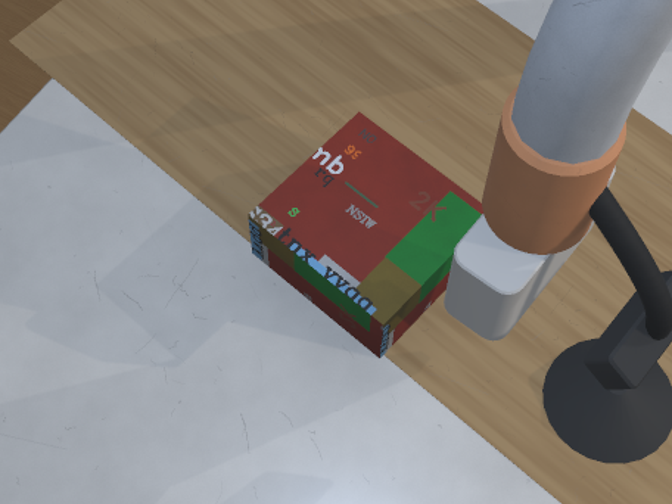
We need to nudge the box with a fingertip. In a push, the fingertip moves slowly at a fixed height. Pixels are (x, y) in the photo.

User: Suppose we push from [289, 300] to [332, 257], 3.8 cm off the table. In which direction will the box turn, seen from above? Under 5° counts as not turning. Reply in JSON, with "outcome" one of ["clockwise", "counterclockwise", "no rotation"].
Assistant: {"outcome": "no rotation"}
